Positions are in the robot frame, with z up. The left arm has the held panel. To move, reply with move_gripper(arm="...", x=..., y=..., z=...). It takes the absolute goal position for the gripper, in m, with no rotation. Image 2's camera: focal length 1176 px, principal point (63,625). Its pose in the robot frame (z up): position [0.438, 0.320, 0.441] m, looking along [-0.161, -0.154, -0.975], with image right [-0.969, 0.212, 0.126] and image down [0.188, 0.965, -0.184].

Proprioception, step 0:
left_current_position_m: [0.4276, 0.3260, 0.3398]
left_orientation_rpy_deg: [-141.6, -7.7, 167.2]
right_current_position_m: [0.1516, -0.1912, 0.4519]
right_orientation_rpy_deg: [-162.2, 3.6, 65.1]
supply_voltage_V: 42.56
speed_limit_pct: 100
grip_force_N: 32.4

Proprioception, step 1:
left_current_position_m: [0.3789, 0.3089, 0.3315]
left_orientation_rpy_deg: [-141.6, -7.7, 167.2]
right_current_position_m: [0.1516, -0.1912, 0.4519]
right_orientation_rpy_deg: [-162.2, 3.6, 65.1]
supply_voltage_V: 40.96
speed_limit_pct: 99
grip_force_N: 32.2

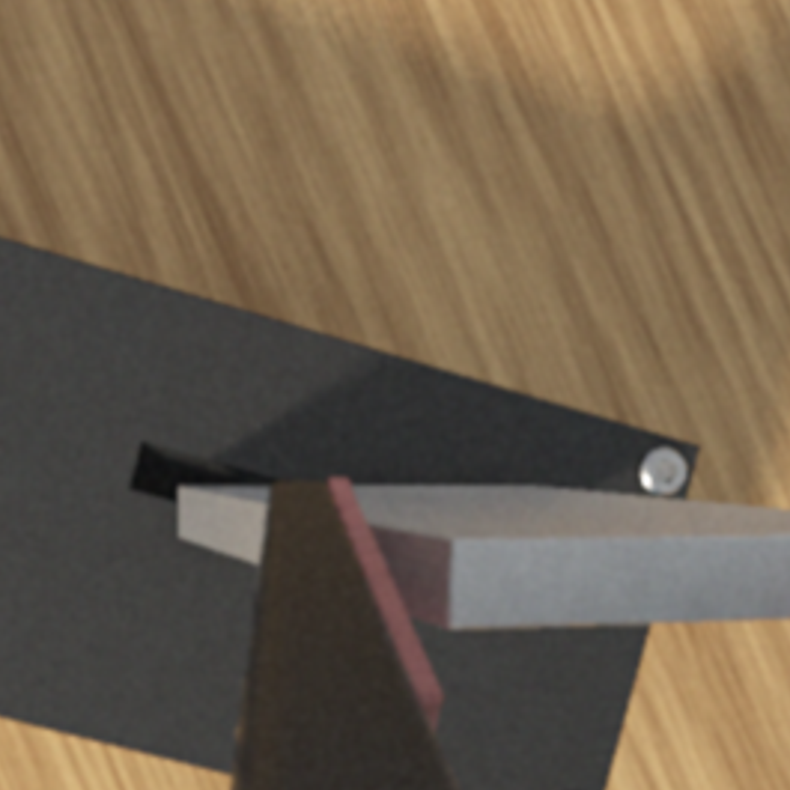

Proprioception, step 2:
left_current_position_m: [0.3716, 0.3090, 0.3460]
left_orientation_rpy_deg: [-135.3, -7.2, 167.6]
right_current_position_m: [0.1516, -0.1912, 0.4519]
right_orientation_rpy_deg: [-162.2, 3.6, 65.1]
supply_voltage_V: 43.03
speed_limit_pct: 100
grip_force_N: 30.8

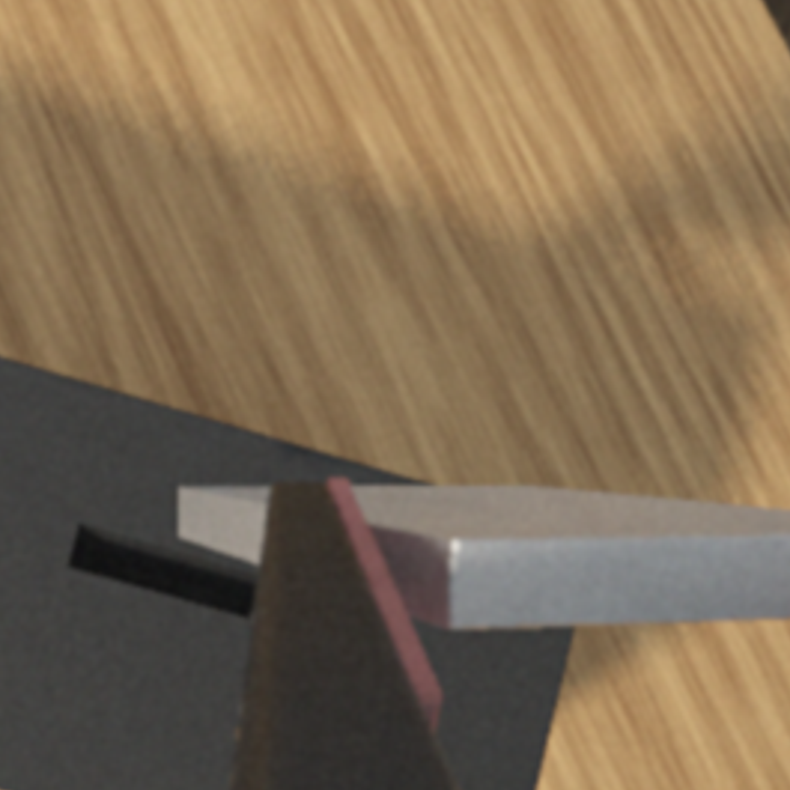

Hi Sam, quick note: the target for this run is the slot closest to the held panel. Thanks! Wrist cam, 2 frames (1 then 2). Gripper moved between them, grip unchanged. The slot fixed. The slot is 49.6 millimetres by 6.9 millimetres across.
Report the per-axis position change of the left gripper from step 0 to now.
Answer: [-0.0560, -0.0170, 0.0062]
